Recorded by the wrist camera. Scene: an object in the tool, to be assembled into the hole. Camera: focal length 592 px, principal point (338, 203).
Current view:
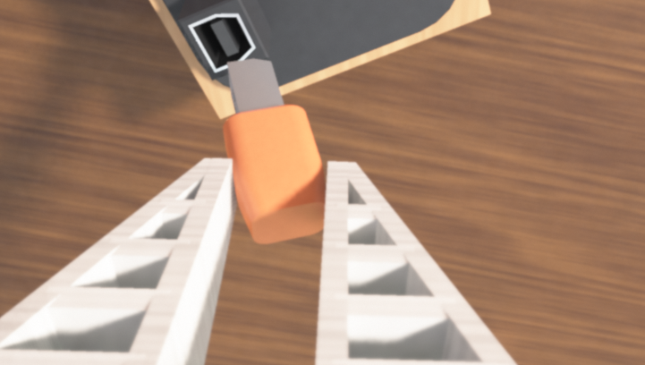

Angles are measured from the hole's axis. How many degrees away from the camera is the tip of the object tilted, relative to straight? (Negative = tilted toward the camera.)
-17.4°
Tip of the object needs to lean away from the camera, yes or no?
Yes
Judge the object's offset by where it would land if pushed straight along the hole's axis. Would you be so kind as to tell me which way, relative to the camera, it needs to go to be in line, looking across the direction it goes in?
Toward the camera
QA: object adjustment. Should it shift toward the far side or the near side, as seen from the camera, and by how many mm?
Near side, 2 mm
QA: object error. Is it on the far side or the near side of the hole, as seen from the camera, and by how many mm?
Far side, 2 mm
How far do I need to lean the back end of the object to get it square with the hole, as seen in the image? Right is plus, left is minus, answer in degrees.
-16.5°
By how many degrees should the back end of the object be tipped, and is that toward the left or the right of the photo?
16.5°, toward the left.
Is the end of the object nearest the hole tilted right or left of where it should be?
left
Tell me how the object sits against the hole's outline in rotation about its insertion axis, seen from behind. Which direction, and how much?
Clockwise, 21.6 degrees
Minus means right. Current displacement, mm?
-5 mm
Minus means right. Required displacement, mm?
5 mm
